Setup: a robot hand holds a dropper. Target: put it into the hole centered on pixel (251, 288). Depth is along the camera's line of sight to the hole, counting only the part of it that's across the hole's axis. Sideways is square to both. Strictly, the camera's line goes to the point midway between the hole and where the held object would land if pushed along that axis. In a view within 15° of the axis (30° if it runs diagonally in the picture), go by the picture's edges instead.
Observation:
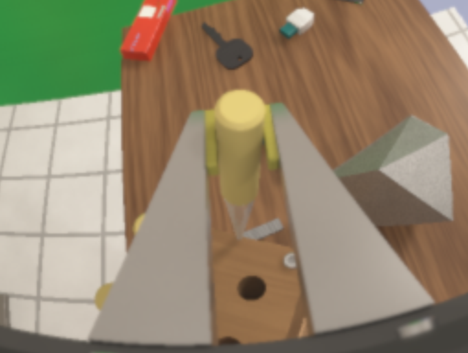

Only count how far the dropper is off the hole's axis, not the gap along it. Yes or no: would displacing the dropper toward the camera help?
Yes
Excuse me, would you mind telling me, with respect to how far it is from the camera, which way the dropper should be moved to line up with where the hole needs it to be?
Nearer the camera
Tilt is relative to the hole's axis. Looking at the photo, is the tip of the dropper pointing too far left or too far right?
It's pointing too far left.
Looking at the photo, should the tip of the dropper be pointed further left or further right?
It should be pointed further right.
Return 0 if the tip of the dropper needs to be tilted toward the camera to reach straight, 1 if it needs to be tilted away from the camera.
0
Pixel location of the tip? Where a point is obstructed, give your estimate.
(239, 238)
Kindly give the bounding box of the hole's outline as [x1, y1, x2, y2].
[237, 275, 266, 300]
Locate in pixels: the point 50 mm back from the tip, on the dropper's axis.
(239, 181)
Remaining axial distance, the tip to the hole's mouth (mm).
0 mm
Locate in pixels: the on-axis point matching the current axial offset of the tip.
(251, 287)
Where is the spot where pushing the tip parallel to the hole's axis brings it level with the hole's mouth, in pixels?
(239, 238)
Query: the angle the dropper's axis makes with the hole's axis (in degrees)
9.3 degrees
